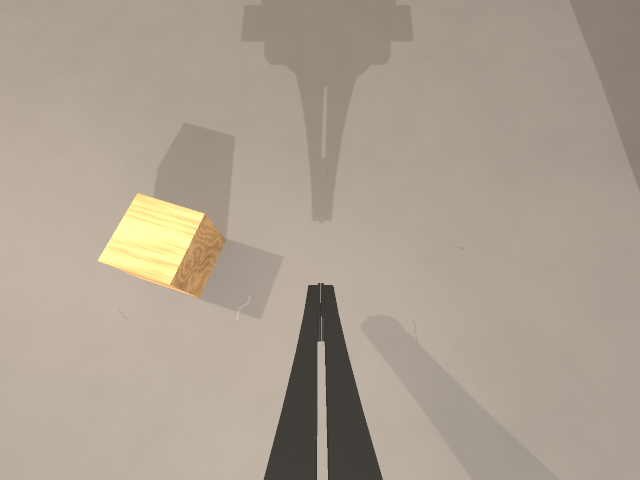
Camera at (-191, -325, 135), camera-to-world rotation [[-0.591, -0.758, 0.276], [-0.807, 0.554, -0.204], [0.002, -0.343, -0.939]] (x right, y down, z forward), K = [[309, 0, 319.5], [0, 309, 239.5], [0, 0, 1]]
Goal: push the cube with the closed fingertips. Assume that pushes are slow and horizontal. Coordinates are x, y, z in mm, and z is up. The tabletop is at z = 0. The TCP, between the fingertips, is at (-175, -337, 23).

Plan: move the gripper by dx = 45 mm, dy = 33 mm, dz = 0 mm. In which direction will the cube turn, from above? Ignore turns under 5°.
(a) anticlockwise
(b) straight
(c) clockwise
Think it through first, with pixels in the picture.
The push goes from (320, 292) to (182, 249).
In the picture, it goes mostly left.
The center of mass is at (170, 248). Projected to the push's height, it's at (159, 241).
The push's line passes through the center of mass.
Pushing left, through the center of mass, slides it with almost no turn.
Answer: b

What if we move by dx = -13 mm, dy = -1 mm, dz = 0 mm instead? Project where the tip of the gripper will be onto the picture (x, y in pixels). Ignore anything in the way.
(344, 320)
